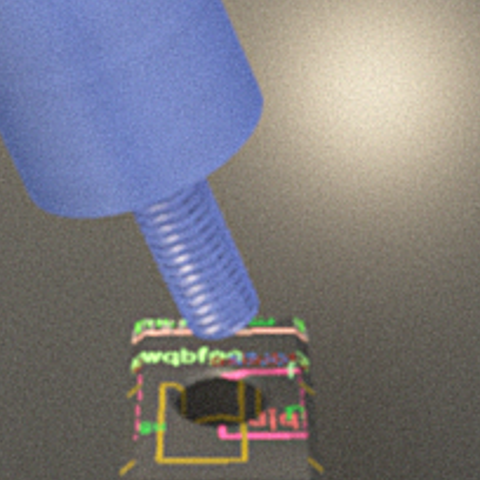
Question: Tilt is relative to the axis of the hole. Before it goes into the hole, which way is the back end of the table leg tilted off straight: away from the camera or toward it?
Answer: The back end is tilted 6° toward the camera.
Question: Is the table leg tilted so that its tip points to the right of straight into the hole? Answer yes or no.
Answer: yes
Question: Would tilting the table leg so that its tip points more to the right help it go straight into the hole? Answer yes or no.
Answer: no
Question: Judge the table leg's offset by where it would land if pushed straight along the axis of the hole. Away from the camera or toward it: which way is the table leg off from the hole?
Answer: toward
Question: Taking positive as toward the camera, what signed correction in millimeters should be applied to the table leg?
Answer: -2 mm
